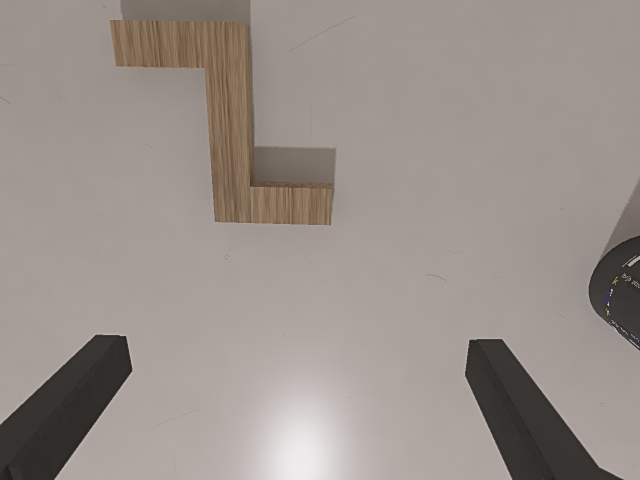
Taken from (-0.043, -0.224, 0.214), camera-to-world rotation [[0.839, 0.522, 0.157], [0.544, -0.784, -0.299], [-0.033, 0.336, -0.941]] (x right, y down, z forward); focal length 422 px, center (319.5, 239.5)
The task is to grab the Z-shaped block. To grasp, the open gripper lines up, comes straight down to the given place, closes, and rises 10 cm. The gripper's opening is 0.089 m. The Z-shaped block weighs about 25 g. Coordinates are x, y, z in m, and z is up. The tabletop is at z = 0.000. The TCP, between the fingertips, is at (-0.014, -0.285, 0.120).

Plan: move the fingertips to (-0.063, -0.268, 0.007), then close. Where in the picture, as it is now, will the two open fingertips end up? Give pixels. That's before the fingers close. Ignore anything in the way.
(159, 146) and (341, 145)

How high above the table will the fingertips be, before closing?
0.007 m

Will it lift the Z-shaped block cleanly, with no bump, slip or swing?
Yes
